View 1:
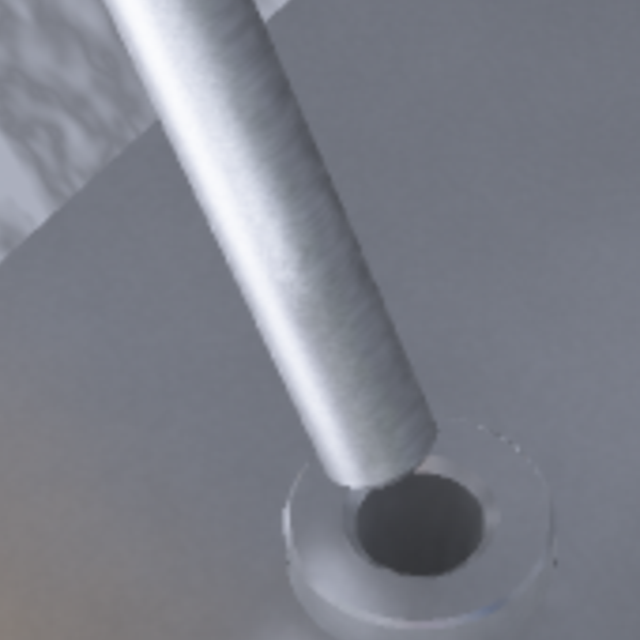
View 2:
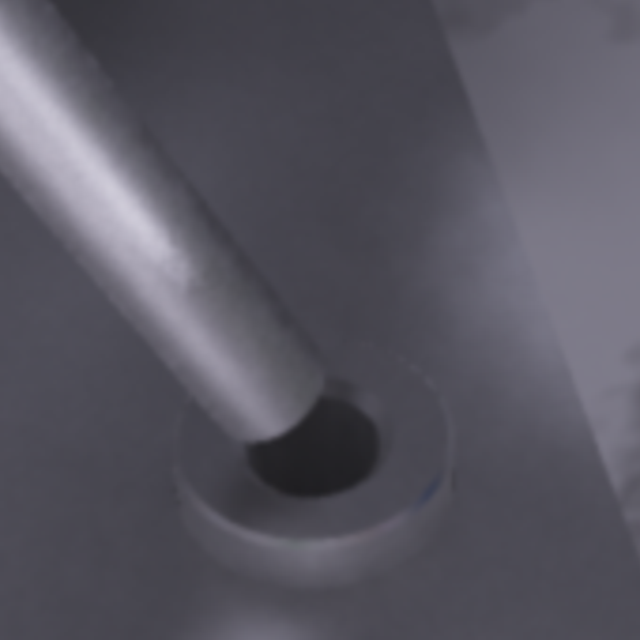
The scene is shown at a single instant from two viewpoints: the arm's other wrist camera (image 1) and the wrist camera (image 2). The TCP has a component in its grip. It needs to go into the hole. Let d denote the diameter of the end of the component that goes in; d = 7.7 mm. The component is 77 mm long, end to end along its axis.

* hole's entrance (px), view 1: [420, 515]
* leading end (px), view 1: [386, 459]
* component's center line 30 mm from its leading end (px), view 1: [198, 42]
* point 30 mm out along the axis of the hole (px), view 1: [412, 179]
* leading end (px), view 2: [276, 396]
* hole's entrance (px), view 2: [312, 436]
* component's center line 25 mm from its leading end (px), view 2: [61, 132]
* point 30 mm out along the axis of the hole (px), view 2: [284, 48]
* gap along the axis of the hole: 4.8 mm
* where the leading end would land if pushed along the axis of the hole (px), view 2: [281, 450]
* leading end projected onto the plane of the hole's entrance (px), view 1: [388, 506]
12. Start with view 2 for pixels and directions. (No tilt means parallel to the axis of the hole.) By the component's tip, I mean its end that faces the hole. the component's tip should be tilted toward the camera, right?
yes
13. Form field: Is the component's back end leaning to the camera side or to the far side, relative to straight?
The back end leans 3° to the camera side.
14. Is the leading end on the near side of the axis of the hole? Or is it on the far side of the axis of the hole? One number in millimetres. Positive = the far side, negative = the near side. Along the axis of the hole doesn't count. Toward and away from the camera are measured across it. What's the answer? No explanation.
-1.0
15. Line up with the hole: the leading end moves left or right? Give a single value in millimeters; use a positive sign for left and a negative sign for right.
-2.0
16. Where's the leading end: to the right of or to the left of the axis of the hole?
left
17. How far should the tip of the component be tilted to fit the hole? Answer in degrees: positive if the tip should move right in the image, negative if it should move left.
-25°
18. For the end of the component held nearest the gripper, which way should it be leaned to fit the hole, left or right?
right
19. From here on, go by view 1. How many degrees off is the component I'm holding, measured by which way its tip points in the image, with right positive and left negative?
19°
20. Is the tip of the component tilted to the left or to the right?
The tip is tilted to the right.
